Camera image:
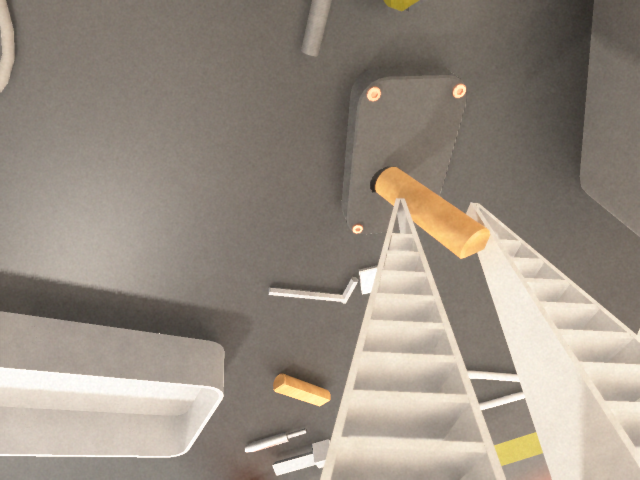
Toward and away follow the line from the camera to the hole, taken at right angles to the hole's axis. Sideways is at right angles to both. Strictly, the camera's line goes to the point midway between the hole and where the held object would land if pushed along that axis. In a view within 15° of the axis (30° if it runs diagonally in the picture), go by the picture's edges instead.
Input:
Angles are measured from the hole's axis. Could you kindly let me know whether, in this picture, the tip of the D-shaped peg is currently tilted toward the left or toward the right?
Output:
The tip is tilted toward the left.
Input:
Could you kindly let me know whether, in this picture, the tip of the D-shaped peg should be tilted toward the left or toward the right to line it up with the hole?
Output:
The tip should be tilted toward the right.
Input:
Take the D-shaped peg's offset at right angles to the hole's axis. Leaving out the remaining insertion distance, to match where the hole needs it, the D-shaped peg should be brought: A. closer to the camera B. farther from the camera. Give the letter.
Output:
B
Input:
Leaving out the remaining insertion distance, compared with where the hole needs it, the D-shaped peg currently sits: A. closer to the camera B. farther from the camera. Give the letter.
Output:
A
